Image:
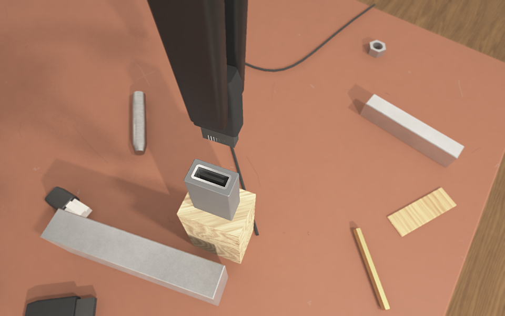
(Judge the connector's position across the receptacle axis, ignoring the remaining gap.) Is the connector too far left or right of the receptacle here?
right
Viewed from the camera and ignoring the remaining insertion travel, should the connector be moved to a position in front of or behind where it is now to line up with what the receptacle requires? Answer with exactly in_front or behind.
in_front
